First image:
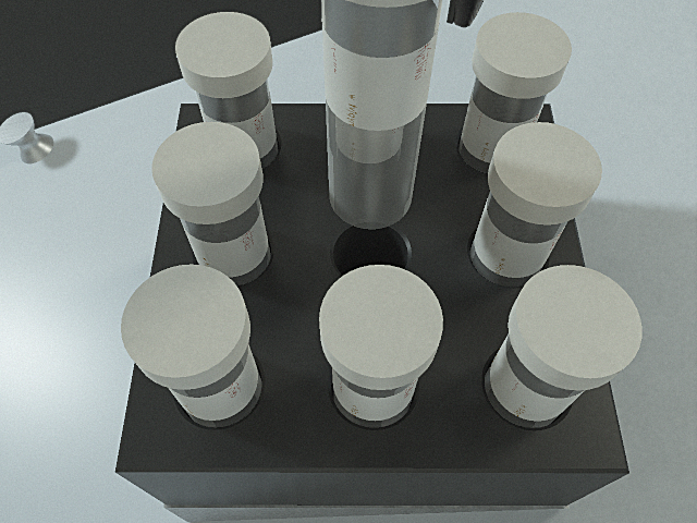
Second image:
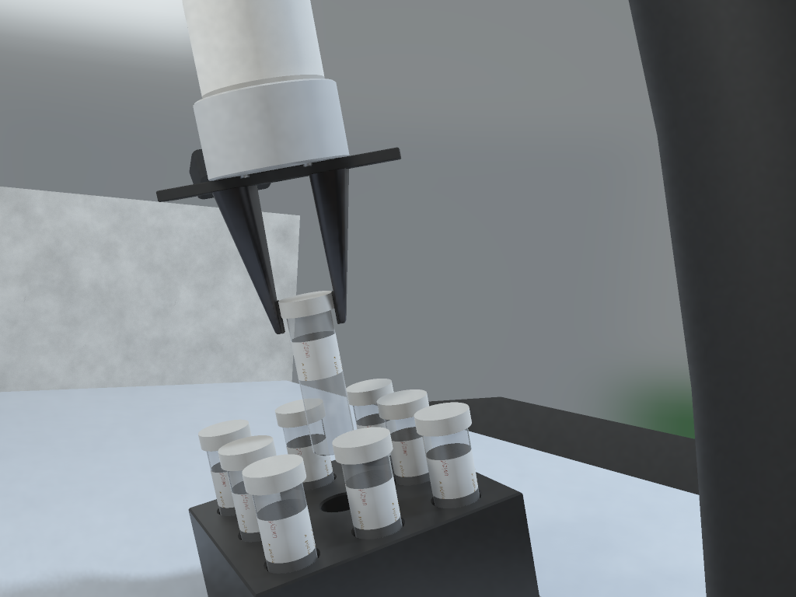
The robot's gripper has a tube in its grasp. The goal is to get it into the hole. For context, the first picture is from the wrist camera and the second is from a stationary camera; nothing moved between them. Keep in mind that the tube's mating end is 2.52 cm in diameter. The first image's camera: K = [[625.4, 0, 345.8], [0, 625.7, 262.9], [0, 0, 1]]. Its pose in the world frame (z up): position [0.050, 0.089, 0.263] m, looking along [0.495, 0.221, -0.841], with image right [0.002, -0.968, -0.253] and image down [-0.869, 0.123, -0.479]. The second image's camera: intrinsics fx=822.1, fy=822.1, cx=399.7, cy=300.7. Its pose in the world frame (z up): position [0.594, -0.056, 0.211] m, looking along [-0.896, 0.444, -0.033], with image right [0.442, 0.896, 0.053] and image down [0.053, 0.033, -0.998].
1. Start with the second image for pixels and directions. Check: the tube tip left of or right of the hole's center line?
Right
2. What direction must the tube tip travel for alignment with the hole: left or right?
Left
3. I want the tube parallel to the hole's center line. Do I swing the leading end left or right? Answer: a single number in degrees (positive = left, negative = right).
0
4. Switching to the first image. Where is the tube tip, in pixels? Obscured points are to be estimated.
[370, 196]
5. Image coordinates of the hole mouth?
[370, 251]
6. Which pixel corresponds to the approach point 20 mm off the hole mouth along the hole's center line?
[372, 220]
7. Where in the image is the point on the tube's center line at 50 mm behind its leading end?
[377, 72]
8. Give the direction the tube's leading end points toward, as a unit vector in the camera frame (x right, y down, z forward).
[0.00, 0.49, 0.87]
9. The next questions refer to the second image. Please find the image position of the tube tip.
[335, 448]
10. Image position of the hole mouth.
[343, 501]
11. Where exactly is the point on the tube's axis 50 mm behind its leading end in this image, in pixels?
[318, 363]
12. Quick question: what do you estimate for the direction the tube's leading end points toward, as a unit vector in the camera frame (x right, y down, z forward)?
[0.18, 0.97, 0.14]
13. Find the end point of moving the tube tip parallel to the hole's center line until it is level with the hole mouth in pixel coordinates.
[345, 501]
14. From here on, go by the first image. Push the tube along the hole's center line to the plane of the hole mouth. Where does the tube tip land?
[367, 250]
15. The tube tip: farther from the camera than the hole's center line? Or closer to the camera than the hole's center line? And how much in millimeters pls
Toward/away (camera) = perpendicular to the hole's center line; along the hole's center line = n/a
Farther, 1 mm
